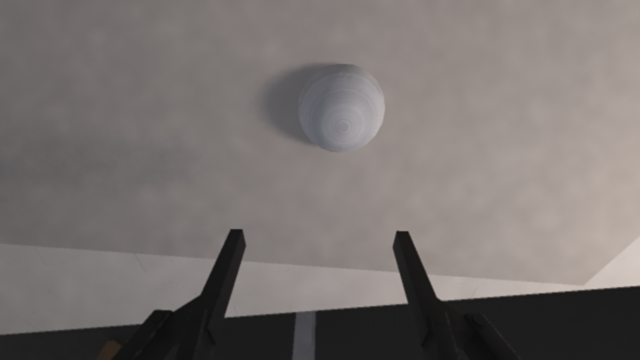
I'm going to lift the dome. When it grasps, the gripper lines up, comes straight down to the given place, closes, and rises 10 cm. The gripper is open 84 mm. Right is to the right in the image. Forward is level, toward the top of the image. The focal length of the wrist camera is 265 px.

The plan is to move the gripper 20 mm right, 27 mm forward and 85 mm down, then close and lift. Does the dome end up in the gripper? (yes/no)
yes
